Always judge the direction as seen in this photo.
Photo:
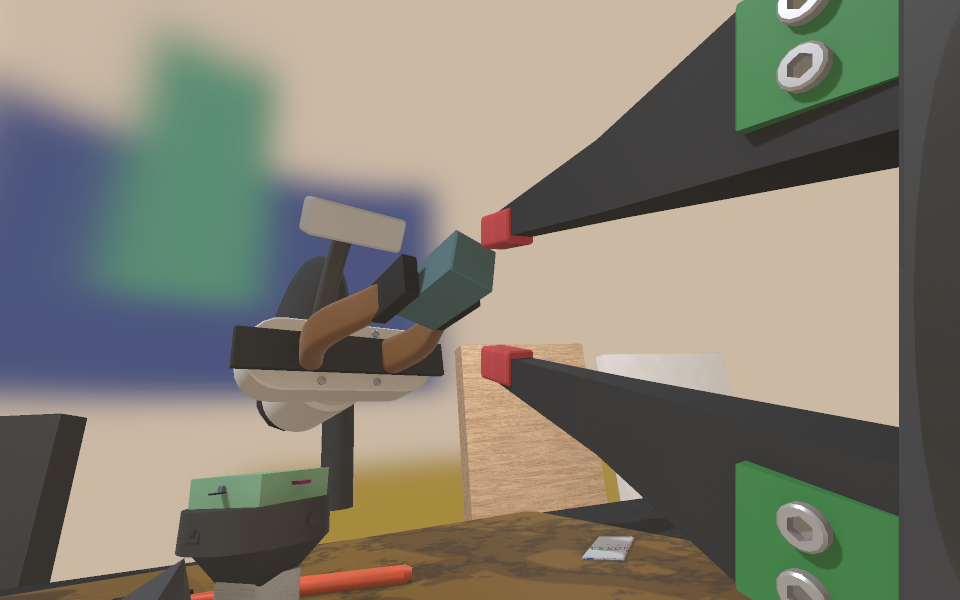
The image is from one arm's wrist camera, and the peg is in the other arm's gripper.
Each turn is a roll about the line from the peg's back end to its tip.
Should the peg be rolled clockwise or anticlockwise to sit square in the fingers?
Anticlockwise
